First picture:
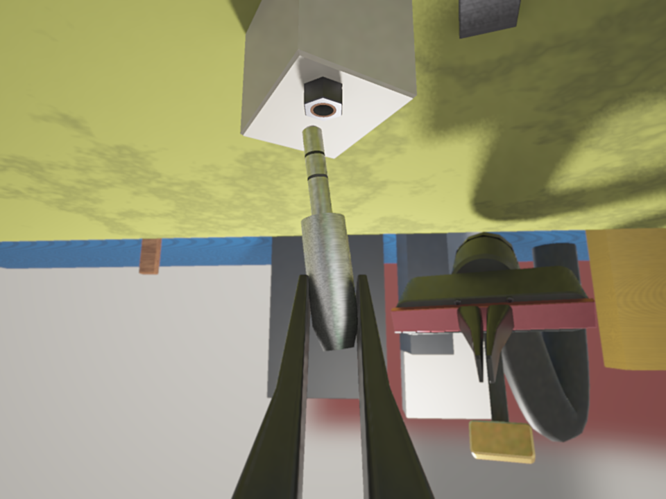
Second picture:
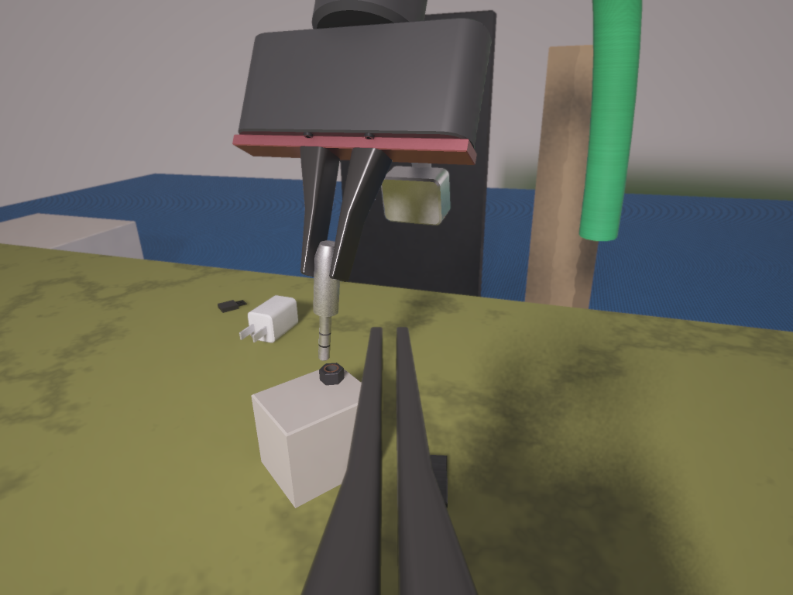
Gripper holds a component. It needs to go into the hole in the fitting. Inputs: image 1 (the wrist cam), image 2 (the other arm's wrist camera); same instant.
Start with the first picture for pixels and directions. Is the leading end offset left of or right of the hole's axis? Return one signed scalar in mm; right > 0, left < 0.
-3.6
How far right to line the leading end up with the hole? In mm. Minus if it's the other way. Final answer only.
+3.6
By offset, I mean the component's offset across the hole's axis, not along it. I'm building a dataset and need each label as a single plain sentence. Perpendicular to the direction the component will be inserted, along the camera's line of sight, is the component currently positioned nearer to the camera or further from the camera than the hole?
It is positioned further from the camera.
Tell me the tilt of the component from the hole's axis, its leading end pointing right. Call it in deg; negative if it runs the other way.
-7
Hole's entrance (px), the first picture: [323, 110]
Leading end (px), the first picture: [311, 128]
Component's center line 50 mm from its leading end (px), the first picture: [331, 286]
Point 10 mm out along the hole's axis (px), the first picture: [323, 139]
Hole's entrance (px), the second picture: [331, 368]
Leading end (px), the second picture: [323, 358]
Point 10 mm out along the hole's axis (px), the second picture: [330, 352]
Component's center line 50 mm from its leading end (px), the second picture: [327, 276]
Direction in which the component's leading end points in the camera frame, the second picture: [-0.09, 0.90, 0.43]
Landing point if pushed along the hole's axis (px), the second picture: [324, 367]
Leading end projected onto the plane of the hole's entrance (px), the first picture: [311, 111]
